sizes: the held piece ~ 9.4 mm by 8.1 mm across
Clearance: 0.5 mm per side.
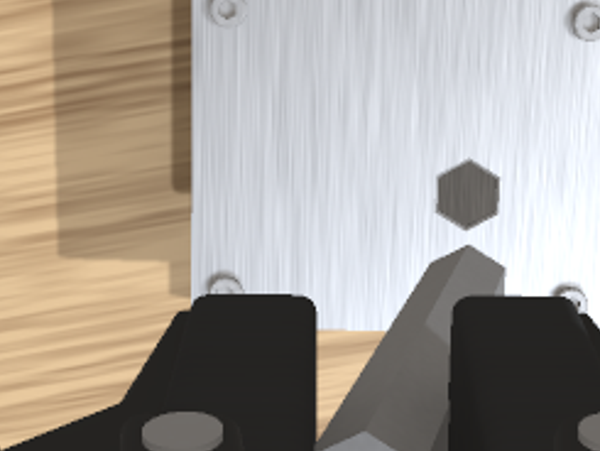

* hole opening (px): [467, 194]
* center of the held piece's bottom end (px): [467, 286]
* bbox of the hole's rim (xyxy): [437, 163, 497, 226]
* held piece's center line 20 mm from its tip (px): [439, 342]
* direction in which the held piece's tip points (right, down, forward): [0.19, -0.30, 0.93]
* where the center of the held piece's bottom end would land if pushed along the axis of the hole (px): [432, 201]
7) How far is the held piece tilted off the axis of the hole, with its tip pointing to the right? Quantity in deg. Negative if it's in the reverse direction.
12
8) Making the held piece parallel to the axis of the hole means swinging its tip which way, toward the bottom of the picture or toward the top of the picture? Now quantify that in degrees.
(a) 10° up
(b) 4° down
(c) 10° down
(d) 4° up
b
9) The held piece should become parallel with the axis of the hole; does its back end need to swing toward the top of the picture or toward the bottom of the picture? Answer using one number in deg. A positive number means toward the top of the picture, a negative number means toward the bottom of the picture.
4
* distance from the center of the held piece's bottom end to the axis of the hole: 6 mm
